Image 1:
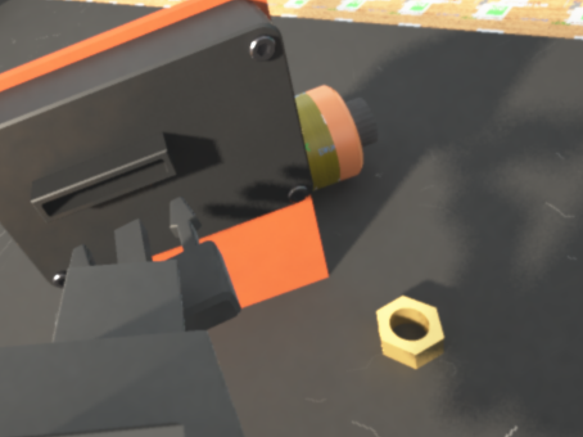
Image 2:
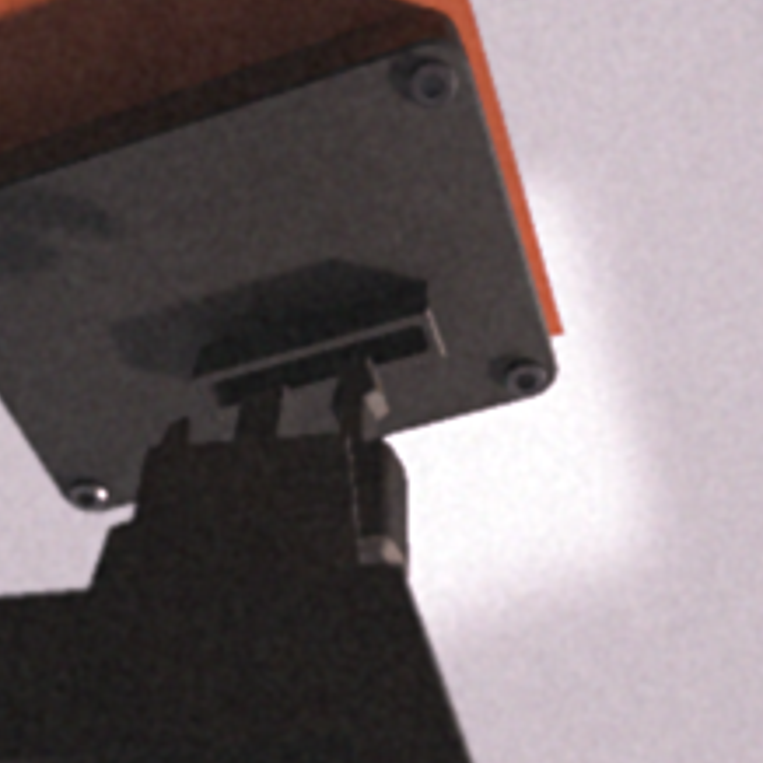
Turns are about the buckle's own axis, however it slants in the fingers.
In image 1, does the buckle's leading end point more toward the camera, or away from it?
Away
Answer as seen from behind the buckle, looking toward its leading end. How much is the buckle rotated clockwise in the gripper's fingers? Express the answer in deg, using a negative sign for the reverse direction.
-23
